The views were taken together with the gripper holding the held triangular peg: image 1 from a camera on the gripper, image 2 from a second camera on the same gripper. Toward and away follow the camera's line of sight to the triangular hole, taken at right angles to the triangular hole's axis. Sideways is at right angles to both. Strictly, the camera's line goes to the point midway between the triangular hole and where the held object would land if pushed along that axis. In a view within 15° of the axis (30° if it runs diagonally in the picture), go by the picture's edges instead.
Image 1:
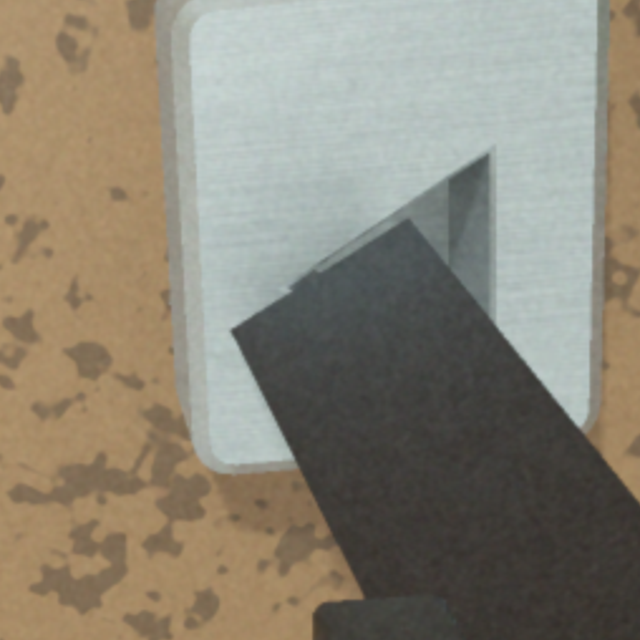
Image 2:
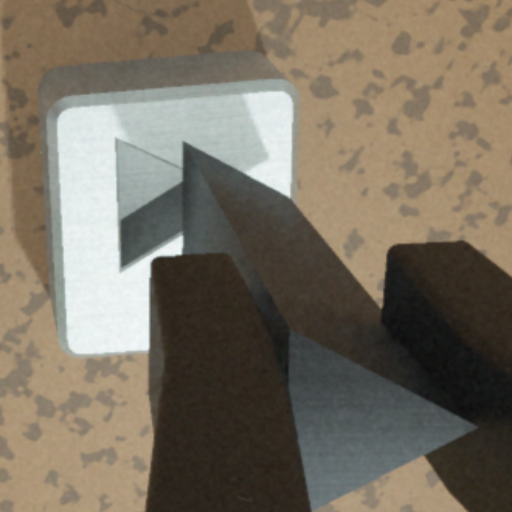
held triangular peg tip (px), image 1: [345, 319]
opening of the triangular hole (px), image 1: [423, 276]
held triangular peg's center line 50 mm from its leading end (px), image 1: [499, 558]
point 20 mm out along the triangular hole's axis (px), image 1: [467, 327]
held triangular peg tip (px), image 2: [217, 198]
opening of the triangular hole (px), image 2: [159, 203]
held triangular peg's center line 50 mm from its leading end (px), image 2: [268, 287]
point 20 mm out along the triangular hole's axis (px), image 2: [180, 248]
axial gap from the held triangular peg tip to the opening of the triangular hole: 5.5 mm
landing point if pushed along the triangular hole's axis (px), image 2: [210, 187]
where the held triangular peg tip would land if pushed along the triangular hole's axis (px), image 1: [336, 305]

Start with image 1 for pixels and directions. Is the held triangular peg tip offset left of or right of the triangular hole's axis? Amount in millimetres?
left, 8.3 mm

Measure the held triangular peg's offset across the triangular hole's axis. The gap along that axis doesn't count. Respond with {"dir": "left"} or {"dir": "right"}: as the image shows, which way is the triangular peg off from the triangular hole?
{"dir": "left"}

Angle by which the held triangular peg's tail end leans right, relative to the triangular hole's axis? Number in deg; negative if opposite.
+5

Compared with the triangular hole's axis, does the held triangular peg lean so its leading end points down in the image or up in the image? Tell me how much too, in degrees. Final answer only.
up, 7°

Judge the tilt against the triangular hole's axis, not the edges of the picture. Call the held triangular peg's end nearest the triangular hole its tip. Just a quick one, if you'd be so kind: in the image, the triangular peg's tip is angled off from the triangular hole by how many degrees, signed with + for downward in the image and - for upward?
-7°

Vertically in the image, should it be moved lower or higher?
Higher

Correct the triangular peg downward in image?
No

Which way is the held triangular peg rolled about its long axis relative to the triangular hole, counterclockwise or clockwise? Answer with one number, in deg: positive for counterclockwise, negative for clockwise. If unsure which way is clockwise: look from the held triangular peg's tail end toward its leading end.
-2

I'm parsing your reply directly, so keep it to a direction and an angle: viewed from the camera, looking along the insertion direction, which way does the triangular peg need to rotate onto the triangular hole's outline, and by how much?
counterclockwise 2°
